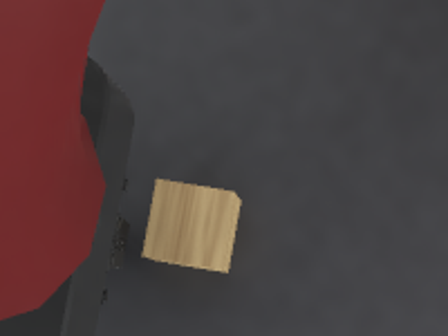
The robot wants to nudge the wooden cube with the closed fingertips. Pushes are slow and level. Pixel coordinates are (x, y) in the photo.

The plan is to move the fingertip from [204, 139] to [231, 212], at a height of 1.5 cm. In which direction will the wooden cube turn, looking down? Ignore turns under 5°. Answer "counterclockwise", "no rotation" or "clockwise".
clockwise
